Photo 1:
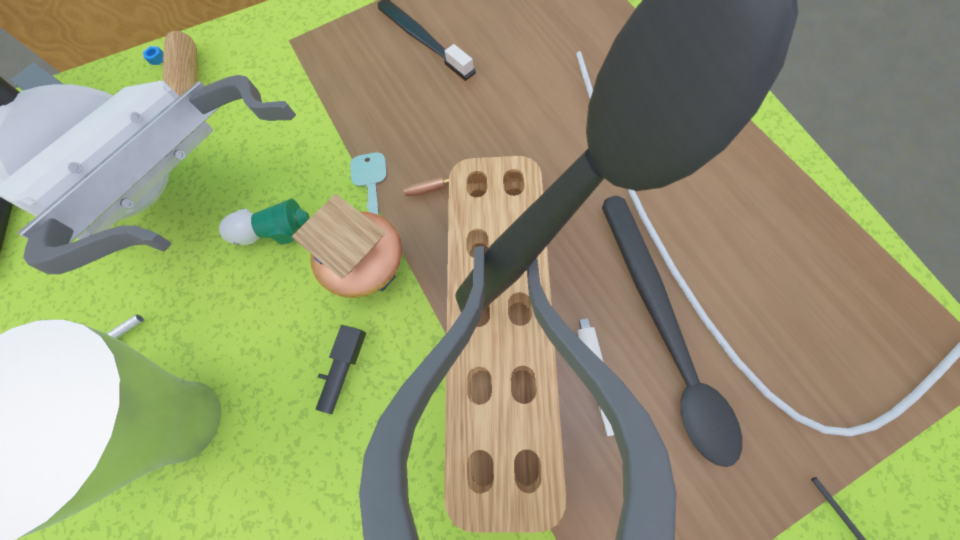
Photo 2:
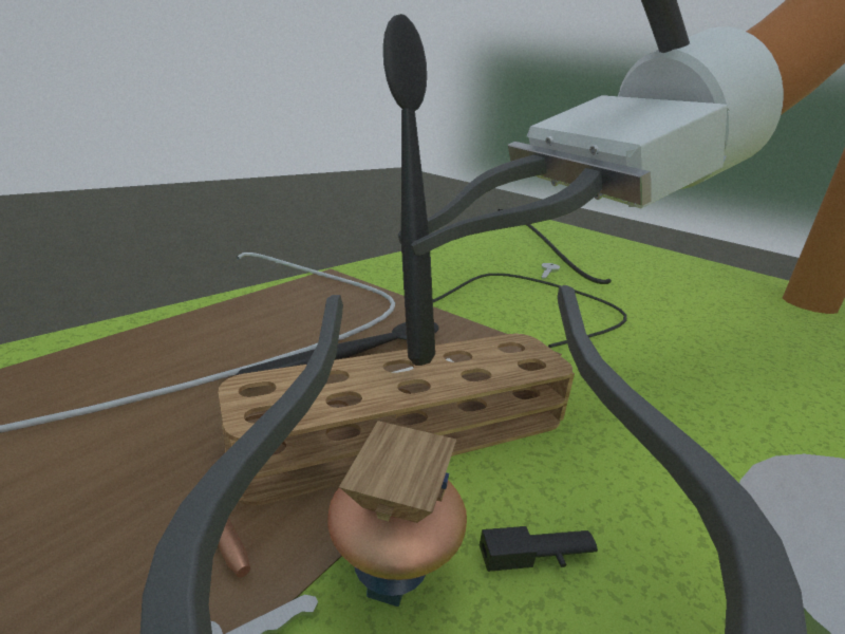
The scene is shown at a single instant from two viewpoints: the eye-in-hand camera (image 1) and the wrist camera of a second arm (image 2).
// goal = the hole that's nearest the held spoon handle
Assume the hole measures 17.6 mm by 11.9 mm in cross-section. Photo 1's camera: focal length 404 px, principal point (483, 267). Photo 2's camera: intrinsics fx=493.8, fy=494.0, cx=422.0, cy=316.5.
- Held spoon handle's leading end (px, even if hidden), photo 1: (465, 304)
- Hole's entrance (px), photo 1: (478, 309)
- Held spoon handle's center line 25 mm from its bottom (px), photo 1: (479, 289)
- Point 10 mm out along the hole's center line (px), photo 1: (476, 304)
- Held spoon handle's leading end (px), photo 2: (422, 363)
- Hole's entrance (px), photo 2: (414, 386)
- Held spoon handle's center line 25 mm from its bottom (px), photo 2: (419, 312)
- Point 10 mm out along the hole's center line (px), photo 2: (415, 369)
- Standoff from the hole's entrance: 16.0 mm
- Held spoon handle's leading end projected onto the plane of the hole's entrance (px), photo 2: (419, 390)
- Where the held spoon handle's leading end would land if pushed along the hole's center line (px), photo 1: (469, 312)
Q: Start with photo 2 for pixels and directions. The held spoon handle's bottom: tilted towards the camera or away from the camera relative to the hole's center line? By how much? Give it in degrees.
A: 17 deg towards
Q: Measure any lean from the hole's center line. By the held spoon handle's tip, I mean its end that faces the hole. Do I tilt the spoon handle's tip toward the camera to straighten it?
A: No.
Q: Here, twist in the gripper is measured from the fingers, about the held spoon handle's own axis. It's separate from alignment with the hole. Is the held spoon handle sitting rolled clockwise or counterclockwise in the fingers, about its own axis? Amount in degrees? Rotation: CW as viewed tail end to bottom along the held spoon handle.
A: 21 deg counterclockwise
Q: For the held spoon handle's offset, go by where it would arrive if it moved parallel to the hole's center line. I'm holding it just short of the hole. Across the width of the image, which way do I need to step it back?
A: To the left.
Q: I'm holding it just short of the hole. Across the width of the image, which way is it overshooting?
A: To the right.
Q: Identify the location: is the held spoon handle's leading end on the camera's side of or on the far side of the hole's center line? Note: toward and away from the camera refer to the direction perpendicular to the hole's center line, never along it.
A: Camera's side
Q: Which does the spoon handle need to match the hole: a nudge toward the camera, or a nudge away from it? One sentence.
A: It needs a nudge away from the camera.
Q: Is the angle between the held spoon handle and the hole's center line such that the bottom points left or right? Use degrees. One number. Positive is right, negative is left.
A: 8
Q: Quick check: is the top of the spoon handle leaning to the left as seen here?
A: Yes.
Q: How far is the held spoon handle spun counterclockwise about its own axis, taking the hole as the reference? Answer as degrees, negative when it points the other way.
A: 21
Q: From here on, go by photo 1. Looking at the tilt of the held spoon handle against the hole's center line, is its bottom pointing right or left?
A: Left
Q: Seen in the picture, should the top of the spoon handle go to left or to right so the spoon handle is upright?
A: left
